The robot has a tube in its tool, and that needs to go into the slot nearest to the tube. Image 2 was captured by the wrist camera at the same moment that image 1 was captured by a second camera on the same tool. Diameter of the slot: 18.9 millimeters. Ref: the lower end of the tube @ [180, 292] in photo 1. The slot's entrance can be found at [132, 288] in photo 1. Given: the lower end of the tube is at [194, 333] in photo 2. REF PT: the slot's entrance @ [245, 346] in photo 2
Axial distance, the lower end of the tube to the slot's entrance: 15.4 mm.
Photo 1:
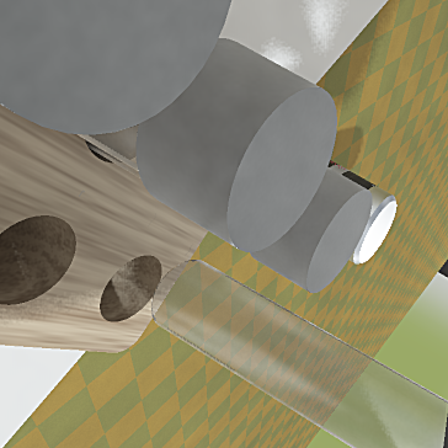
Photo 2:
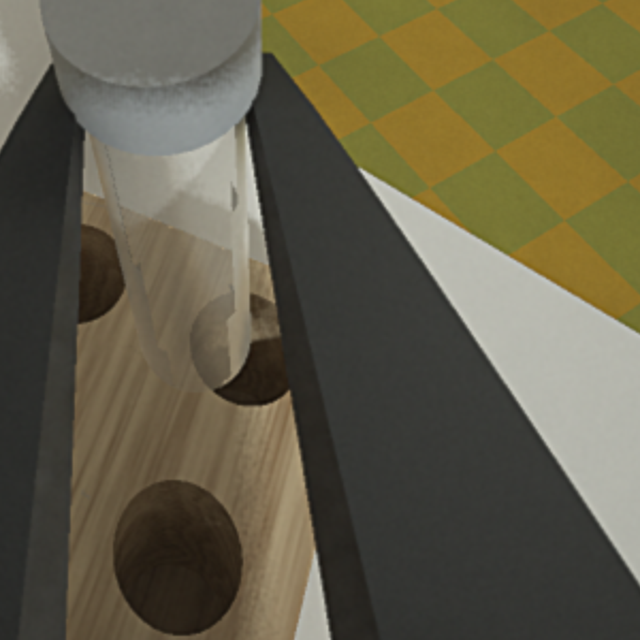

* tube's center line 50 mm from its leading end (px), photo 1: [364, 402]
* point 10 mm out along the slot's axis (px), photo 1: [165, 309]
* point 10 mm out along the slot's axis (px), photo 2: [249, 317]
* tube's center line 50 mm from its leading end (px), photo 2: [174, 179]
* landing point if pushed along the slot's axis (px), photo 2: [191, 378]
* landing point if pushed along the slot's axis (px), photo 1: [126, 258]
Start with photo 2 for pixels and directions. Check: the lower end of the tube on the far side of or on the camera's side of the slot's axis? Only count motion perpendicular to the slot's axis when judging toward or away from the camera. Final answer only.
camera's side
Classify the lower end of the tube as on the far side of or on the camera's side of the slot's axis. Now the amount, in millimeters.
camera's side, 6.8 mm
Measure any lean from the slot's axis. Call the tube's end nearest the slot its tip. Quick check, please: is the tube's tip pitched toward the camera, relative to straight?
No
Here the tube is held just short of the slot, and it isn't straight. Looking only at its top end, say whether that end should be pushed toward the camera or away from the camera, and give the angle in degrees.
Away from the camera, 7°
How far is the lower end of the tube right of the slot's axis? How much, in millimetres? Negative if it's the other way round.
-8.3
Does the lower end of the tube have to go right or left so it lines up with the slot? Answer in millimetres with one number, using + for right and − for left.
8.3
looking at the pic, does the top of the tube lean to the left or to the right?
left
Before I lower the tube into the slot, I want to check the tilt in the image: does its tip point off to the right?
Yes
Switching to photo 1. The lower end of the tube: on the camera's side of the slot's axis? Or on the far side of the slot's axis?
camera's side
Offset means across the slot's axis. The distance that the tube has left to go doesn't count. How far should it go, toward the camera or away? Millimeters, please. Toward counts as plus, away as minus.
-9.4 mm
